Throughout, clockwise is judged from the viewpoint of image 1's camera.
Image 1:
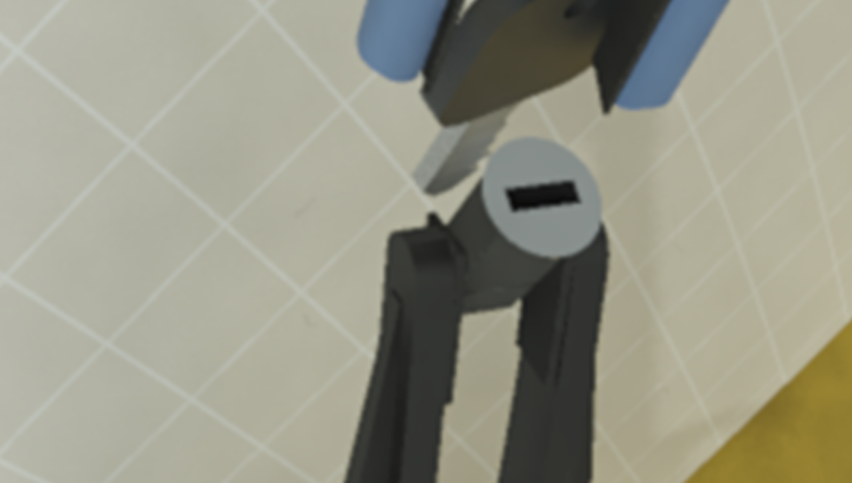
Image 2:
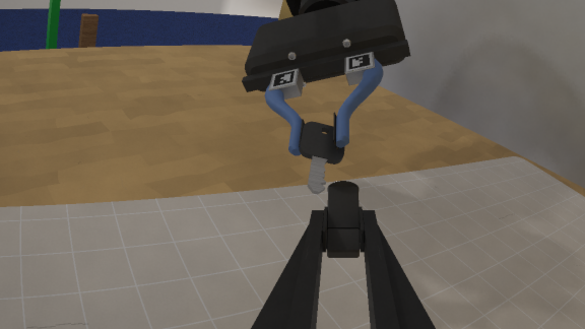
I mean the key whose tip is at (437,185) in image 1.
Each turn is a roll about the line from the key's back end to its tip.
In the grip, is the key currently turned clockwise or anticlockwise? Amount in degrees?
Anticlockwise, 30 degrees

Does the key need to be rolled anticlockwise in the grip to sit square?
No

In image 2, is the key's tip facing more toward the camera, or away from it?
Toward
